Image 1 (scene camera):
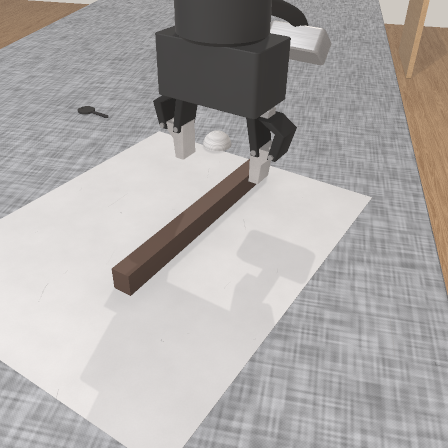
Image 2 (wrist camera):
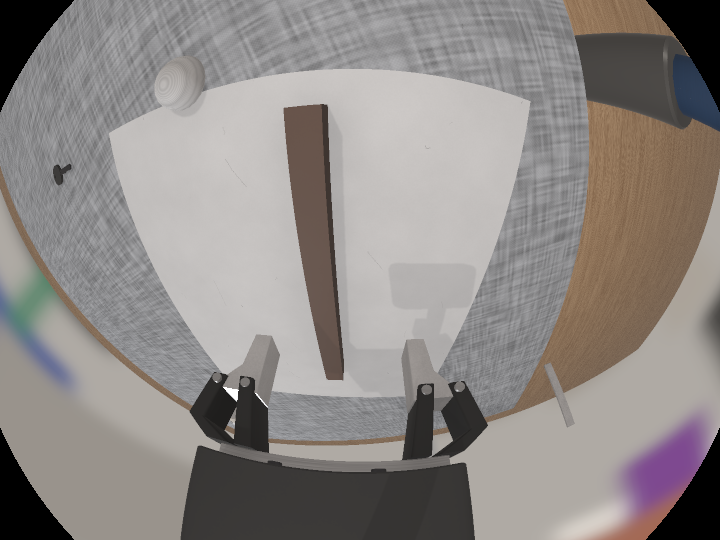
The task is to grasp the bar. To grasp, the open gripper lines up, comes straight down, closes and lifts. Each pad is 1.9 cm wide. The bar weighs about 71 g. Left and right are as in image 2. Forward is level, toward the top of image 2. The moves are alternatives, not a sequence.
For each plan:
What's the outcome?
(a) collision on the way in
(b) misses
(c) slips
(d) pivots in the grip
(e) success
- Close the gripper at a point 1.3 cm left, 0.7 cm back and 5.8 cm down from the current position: e
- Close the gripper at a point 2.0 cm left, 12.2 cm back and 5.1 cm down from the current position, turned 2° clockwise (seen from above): e
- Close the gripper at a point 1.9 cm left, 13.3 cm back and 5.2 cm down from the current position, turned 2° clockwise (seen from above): b
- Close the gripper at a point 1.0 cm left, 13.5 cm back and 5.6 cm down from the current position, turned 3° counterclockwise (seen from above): b
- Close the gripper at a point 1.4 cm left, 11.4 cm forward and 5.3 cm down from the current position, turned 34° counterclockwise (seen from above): c
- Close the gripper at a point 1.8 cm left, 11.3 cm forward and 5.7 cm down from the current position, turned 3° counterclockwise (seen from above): e
